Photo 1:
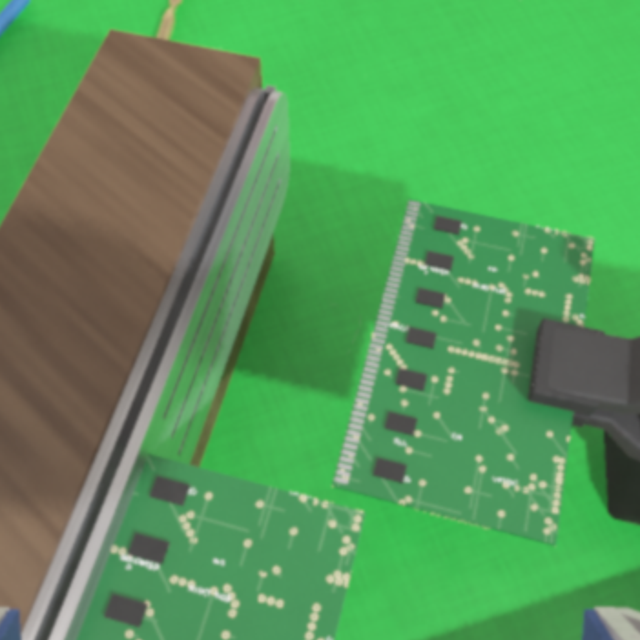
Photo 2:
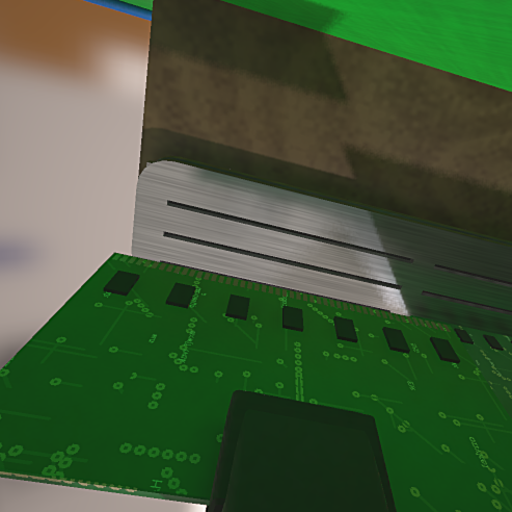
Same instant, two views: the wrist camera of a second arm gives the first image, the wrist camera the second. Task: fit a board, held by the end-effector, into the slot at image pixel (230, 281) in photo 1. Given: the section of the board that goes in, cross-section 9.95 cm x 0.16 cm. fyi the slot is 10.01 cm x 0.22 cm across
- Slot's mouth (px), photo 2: (287, 262)
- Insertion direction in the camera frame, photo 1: [-0.96, -0.23, 0.14]
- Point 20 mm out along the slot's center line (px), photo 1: (296, 297)
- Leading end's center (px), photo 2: (291, 292)
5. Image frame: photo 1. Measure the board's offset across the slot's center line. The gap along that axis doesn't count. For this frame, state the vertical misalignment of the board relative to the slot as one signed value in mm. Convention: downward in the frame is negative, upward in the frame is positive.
-4.1 mm
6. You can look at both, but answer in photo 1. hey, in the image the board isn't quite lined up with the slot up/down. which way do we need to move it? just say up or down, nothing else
up
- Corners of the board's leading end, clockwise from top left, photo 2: (124, 254), (442, 323), (439, 327), (124, 259)
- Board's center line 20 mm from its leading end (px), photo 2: (292, 337)
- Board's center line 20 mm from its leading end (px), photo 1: (440, 345)
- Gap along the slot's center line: 43.1 mm
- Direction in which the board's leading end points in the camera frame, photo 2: [-0.02, -0.44, 0.90]
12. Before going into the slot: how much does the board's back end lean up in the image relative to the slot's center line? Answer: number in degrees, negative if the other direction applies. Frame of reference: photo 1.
0
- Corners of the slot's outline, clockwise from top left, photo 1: (276, 156), (277, 160), (174, 432), (173, 429)
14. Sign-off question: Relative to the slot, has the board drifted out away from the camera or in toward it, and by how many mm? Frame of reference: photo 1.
Out away from the camera, 11.4 mm
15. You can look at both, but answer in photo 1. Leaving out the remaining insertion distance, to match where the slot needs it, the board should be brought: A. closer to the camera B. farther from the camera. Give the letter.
A
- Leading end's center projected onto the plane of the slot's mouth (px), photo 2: (290, 234)
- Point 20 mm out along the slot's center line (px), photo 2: (287, 287)
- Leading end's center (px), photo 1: (373, 329)
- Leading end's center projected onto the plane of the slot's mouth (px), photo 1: (235, 296)
